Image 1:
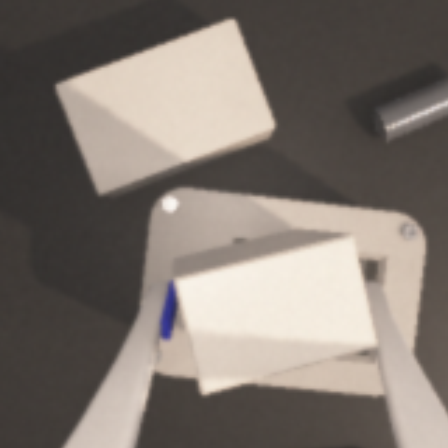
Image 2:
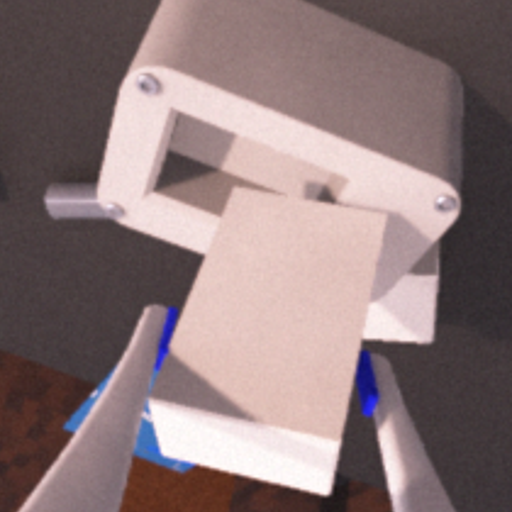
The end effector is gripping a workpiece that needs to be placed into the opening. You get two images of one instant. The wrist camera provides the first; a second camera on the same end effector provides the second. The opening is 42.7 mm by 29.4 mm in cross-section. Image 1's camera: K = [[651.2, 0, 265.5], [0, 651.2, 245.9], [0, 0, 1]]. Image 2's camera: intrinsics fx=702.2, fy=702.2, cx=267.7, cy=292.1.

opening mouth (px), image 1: (304, 301)
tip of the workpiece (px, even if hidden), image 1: (245, 282)
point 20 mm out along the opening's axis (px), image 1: (313, 310)
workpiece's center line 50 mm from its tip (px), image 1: (269, 306)
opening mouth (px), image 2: (245, 191)
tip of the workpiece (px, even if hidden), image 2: (307, 232)
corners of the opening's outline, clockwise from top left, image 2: (176, 116), (349, 185), (302, 254), (150, 197)
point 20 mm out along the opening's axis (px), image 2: (228, 253)
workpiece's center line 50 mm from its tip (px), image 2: (257, 401)
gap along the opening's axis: 1.9 mm
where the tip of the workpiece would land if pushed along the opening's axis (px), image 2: (308, 227)
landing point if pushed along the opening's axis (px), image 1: (244, 282)
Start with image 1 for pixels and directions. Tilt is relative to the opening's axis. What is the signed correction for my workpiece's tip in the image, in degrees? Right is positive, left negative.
4.6°
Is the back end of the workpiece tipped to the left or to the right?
right
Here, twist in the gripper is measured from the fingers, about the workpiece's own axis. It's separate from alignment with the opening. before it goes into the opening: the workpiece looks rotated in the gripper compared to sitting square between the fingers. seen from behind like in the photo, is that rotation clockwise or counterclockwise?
counterclockwise
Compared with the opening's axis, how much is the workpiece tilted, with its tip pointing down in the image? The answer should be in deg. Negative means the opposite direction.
-0.8
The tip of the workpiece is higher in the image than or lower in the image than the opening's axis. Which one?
higher
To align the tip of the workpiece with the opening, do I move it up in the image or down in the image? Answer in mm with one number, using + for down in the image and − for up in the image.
5.9
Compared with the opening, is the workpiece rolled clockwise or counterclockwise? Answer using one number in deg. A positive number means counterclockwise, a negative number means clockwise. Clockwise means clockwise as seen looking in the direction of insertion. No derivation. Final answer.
19.9
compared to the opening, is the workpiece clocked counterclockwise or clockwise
counterclockwise
